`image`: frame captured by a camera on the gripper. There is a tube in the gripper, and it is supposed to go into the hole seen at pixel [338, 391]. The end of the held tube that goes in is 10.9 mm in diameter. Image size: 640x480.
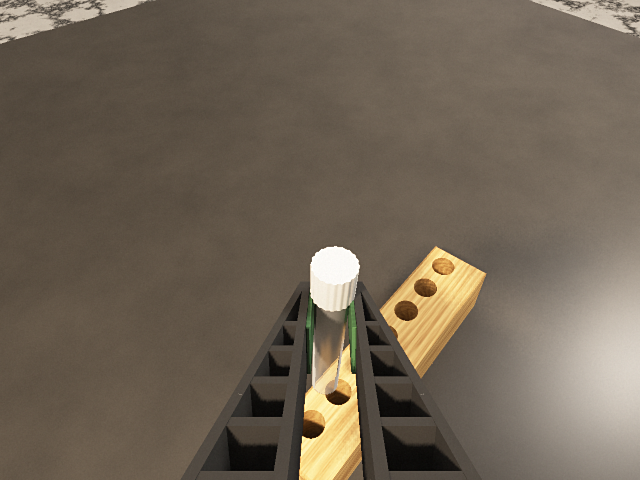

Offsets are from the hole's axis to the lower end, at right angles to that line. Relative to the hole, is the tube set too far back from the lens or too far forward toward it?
Too far forward toward the lens, 10 mm.
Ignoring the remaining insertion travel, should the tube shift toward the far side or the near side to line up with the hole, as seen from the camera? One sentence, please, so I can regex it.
It should shift toward the far side.
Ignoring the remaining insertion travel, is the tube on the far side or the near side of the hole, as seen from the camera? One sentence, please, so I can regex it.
It is on the near side.
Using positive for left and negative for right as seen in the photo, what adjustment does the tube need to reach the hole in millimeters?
-6 mm
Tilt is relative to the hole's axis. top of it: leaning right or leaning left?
right
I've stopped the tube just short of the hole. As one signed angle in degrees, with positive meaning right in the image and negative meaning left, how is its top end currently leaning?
5°
